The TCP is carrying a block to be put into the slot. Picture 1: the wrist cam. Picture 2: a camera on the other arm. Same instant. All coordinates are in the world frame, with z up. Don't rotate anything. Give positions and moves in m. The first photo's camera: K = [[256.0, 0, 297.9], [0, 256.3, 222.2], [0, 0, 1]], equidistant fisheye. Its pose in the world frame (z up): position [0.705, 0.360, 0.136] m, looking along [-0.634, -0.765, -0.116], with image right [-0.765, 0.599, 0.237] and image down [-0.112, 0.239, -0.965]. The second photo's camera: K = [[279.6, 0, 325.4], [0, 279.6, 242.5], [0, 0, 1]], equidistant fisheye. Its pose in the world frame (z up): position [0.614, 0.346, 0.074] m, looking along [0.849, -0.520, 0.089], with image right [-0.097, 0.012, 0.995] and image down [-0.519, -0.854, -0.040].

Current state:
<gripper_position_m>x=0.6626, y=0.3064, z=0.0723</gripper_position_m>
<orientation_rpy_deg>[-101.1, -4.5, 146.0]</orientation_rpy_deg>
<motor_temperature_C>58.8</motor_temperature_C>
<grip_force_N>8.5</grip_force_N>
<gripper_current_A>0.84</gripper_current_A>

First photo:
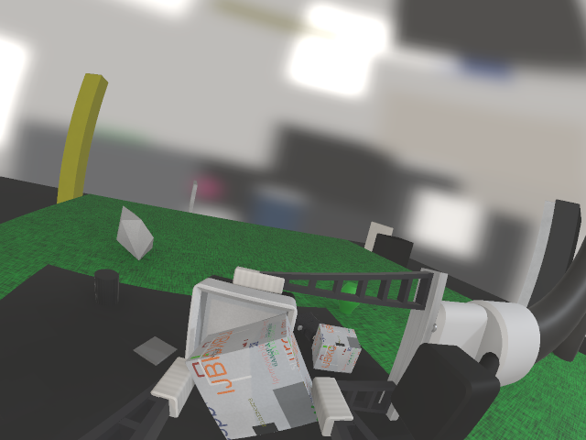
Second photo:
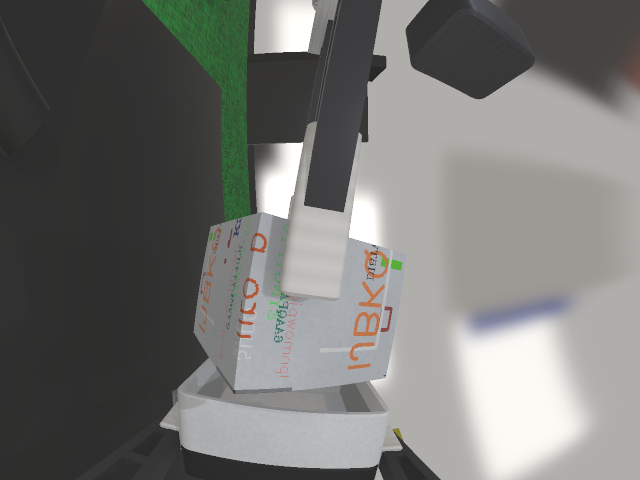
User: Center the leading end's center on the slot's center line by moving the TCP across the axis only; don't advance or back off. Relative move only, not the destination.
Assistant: x=0.0092, y=-0.0073, z=0.0013
